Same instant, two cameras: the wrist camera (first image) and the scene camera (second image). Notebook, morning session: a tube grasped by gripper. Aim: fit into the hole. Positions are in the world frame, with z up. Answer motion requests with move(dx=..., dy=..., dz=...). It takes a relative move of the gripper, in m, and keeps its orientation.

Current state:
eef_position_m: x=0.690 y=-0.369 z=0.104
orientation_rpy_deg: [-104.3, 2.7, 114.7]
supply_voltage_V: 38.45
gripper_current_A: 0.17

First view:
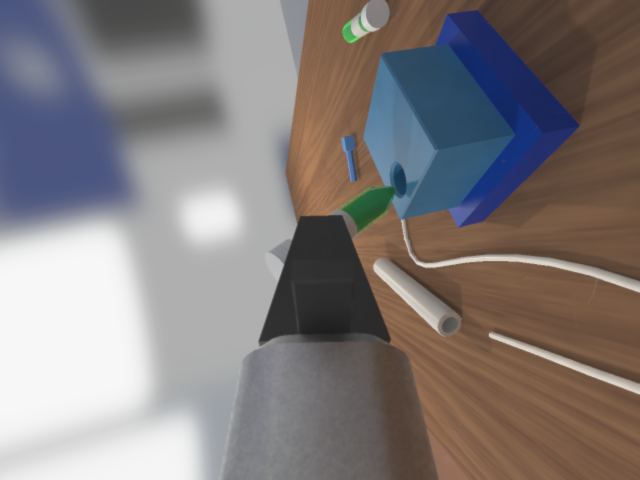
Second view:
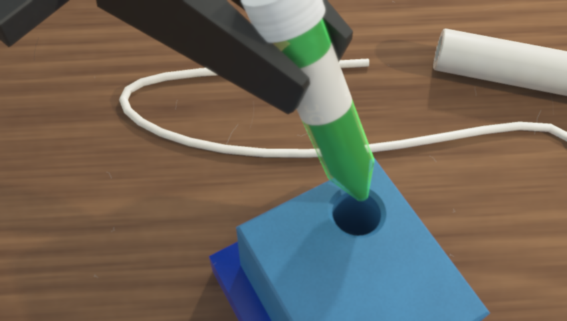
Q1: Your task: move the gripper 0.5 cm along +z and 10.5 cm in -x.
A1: move(dx=-0.105, dy=0.000, dz=0.005)
